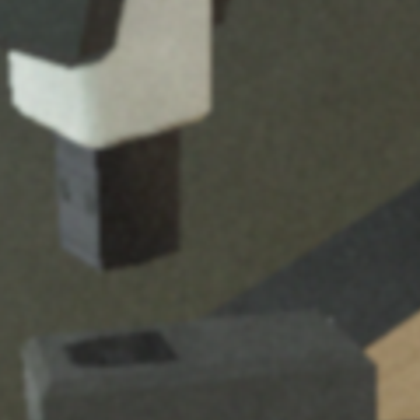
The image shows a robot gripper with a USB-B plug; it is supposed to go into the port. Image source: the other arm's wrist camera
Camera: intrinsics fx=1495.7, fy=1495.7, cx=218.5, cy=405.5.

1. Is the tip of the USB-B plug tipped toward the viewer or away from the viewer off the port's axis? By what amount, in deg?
Away, 14°

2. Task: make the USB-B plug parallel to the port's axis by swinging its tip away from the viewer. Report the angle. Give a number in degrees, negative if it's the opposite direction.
-14

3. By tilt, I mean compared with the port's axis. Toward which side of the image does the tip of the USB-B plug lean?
Left

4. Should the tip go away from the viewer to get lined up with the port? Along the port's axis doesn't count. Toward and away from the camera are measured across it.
No

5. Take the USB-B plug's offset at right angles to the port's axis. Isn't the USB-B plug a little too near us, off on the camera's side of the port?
No

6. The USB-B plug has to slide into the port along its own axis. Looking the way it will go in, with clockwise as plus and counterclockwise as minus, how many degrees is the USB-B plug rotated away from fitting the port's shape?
-26°

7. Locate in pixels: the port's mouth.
(118, 350)

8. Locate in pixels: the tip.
(116, 248)

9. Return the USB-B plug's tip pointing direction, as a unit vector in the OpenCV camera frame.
[-0.01, 0.85, 0.53]

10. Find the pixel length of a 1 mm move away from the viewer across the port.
3.3

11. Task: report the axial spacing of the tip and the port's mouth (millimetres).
8 mm

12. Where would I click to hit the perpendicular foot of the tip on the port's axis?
(111, 254)

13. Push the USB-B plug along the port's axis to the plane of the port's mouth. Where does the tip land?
(122, 343)

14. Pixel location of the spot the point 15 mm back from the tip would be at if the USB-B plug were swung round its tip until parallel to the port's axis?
(104, 64)
